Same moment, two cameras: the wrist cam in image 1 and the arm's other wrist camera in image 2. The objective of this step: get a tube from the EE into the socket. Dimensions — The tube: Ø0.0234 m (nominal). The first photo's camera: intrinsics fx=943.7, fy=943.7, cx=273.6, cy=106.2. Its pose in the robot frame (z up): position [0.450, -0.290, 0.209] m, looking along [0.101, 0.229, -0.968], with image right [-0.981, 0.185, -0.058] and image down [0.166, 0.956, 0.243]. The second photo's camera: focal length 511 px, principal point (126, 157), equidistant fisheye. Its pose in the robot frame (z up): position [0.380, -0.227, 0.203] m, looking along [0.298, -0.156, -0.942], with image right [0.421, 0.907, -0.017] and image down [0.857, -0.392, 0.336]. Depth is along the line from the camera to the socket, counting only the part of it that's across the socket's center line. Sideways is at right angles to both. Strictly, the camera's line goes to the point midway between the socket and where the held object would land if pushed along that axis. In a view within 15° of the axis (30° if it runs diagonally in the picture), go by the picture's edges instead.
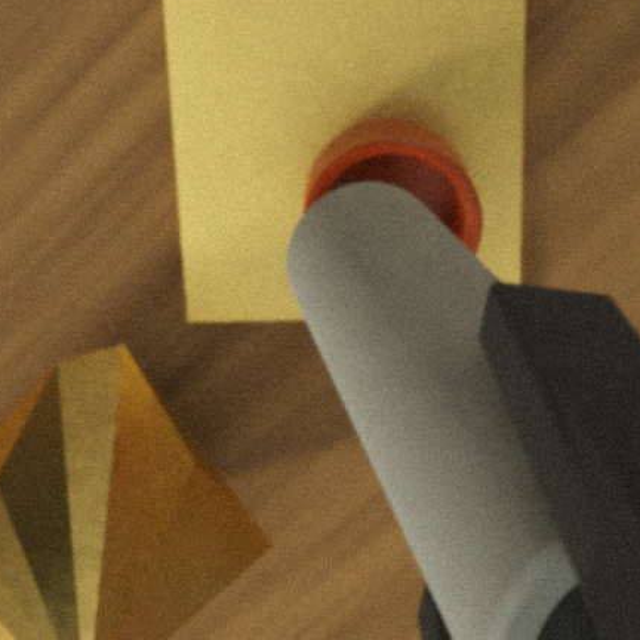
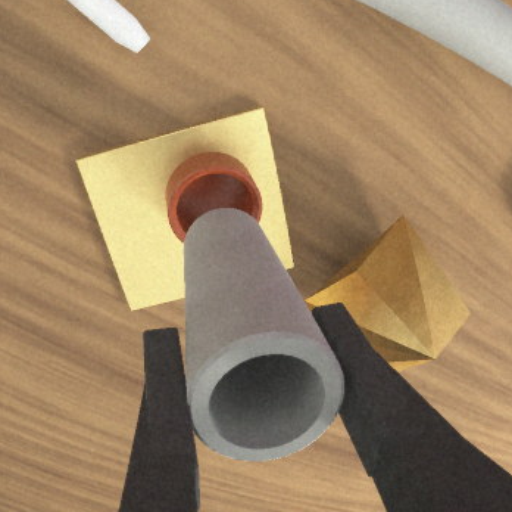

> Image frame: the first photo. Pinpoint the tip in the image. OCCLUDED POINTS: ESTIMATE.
(364, 257)
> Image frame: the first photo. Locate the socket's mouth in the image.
(392, 226)
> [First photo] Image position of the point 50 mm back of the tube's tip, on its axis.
(498, 447)
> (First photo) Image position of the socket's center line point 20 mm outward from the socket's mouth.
(401, 277)
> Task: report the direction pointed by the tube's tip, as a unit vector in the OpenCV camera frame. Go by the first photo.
[-0.17, -0.21, 0.96]
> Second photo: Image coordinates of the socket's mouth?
(215, 211)
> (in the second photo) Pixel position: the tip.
(224, 248)
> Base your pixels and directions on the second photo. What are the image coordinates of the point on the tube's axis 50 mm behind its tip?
(247, 327)
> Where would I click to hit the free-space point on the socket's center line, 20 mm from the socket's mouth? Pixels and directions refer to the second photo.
(226, 244)
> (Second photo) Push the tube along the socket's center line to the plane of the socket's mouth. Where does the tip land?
(217, 225)
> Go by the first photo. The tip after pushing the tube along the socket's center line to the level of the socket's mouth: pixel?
(361, 223)
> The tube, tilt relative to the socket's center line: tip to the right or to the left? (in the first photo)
Left
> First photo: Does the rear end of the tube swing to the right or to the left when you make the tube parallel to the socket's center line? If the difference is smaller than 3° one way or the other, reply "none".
Left
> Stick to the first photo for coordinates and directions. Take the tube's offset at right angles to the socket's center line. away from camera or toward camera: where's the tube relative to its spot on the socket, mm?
toward camera, 1.0 mm
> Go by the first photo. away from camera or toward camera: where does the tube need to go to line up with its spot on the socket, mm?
away from camera, 1.0 mm
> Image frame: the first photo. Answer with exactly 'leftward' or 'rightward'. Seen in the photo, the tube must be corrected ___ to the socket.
rightward
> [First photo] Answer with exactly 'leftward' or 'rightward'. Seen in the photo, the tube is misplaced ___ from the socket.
leftward
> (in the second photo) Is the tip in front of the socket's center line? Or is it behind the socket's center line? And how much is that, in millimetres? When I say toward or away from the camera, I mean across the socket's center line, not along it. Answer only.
Behind, 4.9 mm
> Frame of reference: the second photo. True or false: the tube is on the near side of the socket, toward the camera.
False
